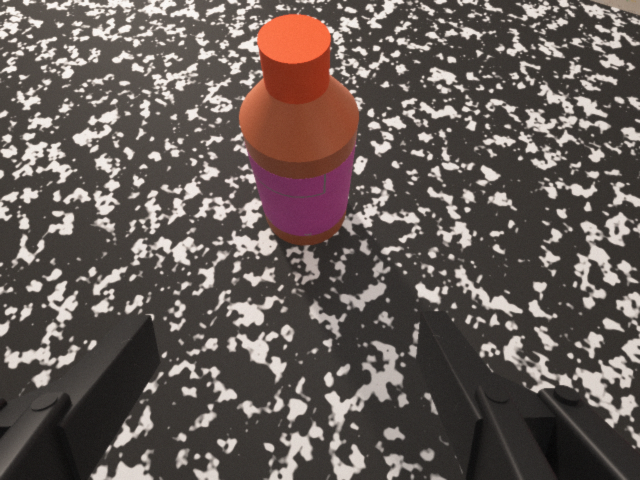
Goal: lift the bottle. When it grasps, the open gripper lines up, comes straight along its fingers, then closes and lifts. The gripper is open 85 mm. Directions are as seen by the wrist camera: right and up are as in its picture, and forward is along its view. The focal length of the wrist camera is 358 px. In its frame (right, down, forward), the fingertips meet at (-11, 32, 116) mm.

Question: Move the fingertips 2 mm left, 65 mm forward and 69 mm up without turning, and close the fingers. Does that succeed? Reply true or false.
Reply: true

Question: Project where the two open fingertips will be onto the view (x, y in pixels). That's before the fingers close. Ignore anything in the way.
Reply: (211, 167) and (378, 165)

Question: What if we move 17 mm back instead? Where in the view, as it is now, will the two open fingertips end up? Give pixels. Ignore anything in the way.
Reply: (128, 357) and (434, 352)
